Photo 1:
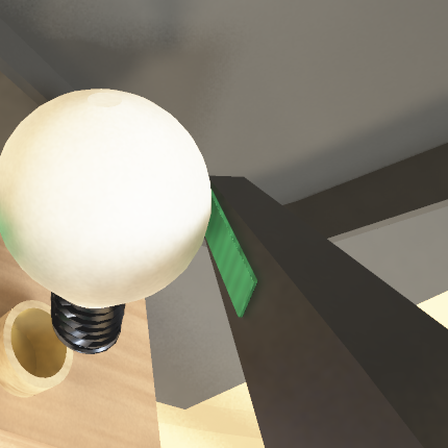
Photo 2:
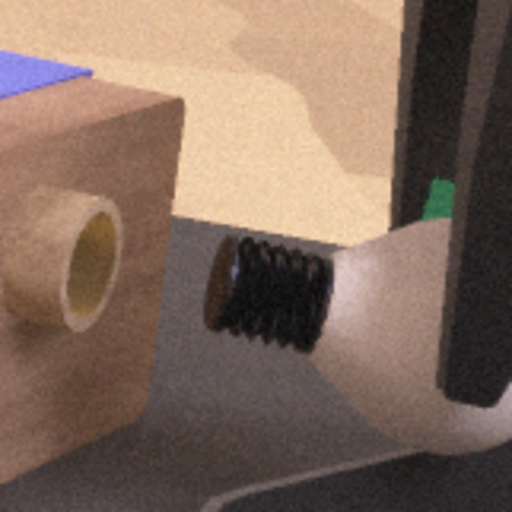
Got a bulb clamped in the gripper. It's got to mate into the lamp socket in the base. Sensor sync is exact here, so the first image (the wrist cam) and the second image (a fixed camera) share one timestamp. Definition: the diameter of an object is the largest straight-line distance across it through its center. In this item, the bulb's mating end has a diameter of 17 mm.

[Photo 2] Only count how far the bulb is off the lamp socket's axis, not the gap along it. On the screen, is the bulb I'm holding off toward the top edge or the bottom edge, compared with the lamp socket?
top
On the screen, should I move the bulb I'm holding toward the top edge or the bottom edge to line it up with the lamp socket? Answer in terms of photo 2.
bottom
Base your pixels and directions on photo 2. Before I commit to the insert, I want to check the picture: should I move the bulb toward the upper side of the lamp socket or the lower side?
Move it toward the lower side in the picture.
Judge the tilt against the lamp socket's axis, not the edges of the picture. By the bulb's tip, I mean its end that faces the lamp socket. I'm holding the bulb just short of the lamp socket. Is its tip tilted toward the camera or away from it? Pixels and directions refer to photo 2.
Toward the camera.
